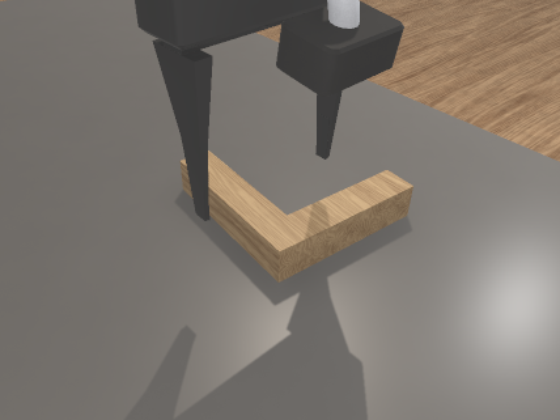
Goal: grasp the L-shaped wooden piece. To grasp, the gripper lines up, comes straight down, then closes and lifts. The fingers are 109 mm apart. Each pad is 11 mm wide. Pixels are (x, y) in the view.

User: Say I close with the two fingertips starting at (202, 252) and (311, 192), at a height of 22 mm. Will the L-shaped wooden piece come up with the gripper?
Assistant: Yes
